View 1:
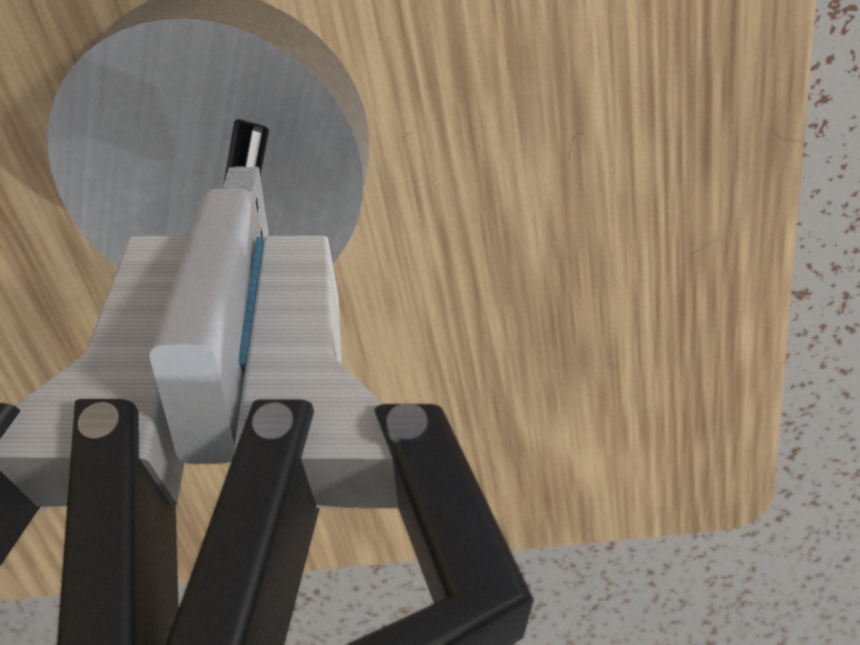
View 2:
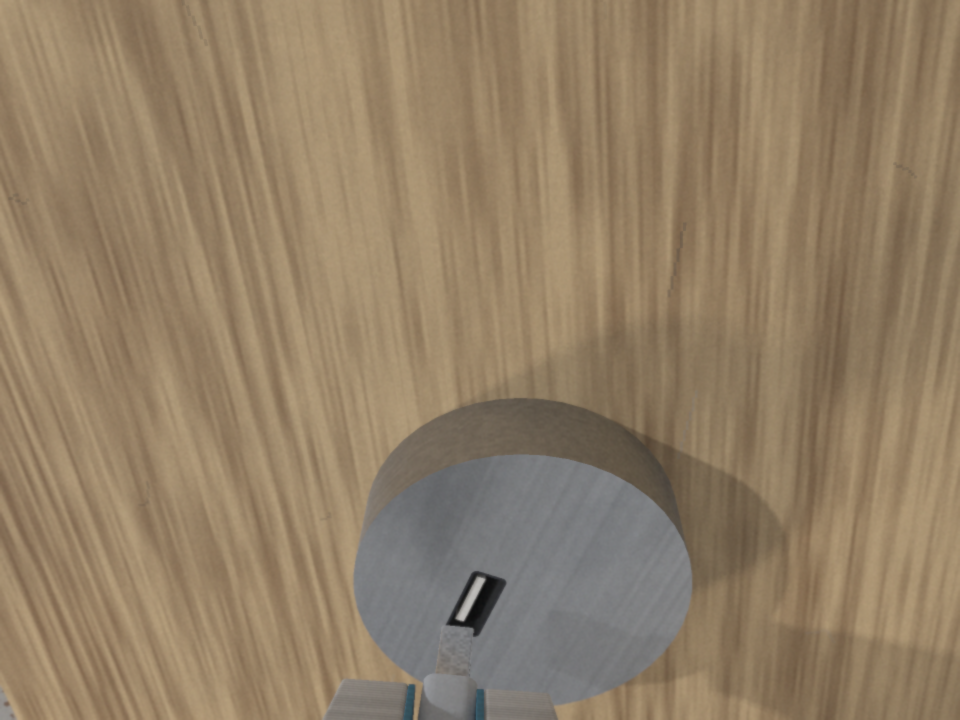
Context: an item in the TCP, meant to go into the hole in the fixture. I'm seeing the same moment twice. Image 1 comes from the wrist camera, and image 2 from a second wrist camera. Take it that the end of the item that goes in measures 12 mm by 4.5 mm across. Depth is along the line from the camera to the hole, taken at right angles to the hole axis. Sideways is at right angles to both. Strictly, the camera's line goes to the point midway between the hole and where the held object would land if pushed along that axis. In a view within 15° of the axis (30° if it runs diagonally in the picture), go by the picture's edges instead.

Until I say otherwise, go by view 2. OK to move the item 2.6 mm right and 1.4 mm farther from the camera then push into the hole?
Not yet. Swing the item's tail end 2 degrees right and 2 degrees farther from the camera, pivoting on its tip. Turn it 17 degrees clockwise, as seen from its tail end. Then make that move, and slide it straight in.
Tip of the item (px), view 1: (249, 201)
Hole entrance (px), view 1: (245, 158)
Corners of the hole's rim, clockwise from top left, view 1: (236, 120), (267, 128), (254, 195), (225, 187)
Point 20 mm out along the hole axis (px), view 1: (220, 219)
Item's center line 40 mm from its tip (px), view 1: (203, 374)
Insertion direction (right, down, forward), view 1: [0.02, -0.60, 0.80]
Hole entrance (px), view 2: (475, 604)
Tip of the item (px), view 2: (455, 656)
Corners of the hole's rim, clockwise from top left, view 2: (474, 572), (504, 581), (476, 635), (447, 626)
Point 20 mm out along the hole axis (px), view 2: (471, 708)
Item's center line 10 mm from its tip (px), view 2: (449, 710)
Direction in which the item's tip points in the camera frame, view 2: [0.07, -0.47, 0.88]
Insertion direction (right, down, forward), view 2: [0.03, -0.51, 0.86]
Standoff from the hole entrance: 12.1 mm
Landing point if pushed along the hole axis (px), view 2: (459, 597)
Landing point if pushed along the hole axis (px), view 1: (262, 166)
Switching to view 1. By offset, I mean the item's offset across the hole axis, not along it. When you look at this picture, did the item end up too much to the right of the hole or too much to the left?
right
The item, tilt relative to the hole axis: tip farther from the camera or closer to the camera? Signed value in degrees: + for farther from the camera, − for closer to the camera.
-1
